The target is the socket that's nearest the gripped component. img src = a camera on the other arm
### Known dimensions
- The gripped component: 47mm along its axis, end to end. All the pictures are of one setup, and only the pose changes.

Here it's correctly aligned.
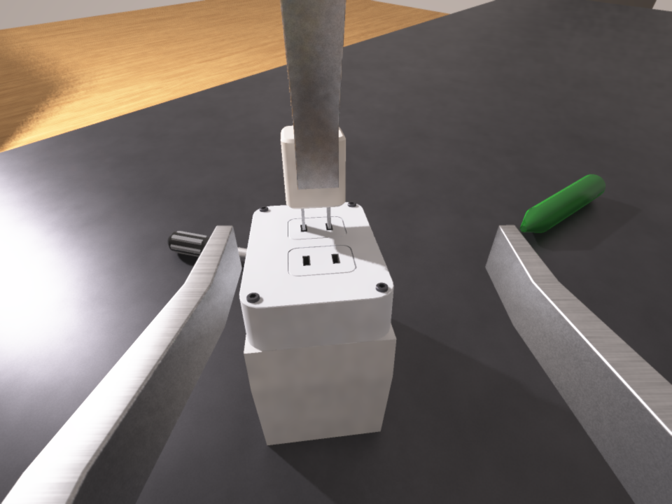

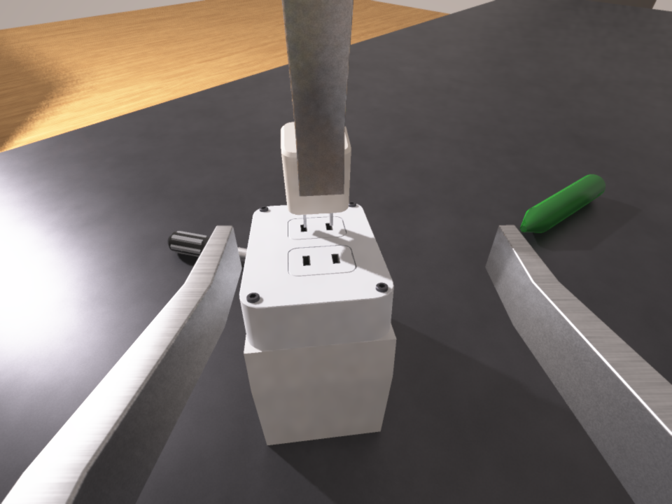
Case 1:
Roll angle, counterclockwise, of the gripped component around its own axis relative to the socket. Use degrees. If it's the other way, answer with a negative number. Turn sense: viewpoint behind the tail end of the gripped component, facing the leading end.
-0.4
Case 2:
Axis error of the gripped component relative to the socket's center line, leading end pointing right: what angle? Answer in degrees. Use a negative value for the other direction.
-0.2
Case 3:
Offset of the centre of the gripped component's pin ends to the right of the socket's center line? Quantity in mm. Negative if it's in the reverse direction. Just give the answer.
1
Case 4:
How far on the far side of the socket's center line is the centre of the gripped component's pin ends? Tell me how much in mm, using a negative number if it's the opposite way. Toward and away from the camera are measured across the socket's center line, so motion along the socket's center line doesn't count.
-2

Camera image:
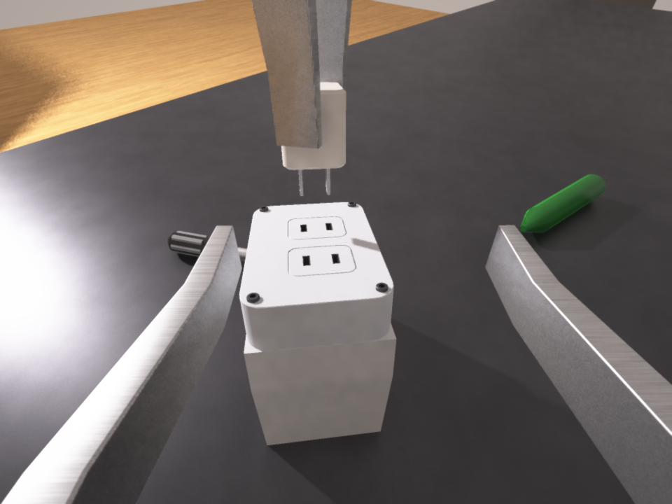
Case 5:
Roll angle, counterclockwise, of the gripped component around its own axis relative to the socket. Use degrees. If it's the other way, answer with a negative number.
0.0
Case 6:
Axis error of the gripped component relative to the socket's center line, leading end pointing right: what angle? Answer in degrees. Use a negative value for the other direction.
-0.2
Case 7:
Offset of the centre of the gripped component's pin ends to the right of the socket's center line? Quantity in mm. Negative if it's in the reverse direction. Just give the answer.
0
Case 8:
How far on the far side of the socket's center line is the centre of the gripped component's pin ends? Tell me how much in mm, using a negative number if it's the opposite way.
0

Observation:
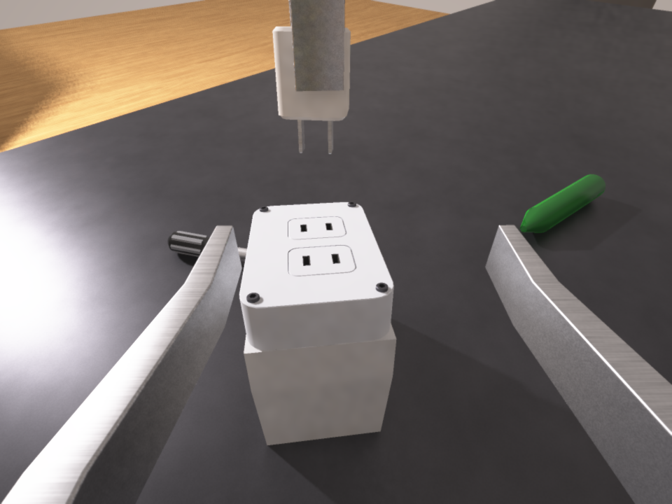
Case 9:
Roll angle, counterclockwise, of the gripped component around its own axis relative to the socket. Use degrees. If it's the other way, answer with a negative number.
-11.5
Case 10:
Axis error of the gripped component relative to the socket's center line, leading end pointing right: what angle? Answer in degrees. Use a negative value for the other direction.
-0.9
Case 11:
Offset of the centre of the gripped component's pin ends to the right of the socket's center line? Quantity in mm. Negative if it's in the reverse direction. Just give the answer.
1
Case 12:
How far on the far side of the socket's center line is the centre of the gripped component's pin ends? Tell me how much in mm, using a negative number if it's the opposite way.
-3
